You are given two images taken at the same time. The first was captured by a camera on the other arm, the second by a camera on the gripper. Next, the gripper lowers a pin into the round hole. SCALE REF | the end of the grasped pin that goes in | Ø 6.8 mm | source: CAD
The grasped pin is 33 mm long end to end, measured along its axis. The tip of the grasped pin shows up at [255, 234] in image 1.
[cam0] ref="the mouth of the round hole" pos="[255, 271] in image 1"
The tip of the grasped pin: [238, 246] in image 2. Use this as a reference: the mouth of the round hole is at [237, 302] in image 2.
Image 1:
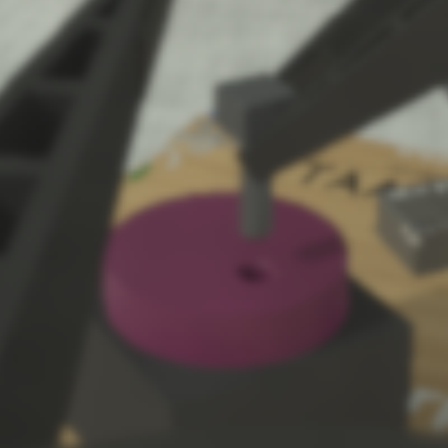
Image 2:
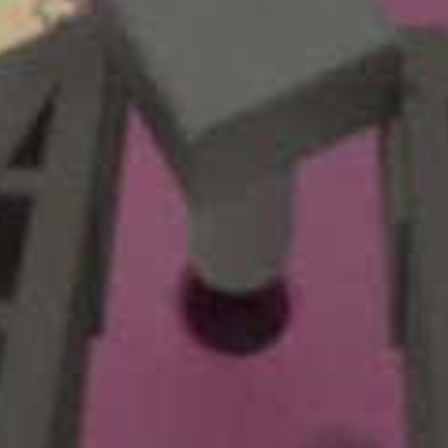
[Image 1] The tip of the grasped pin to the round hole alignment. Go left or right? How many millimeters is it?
0.0 mm
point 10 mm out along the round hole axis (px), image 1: [255, 230]
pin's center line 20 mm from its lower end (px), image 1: [255, 147]
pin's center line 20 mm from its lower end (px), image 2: [241, 105]
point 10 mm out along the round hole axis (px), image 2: [239, 240]
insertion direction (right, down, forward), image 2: [0.01, 0.54, 0.84]
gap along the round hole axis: 9.0 mm
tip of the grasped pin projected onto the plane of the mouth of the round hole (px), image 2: [236, 302]
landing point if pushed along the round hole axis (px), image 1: [255, 271]
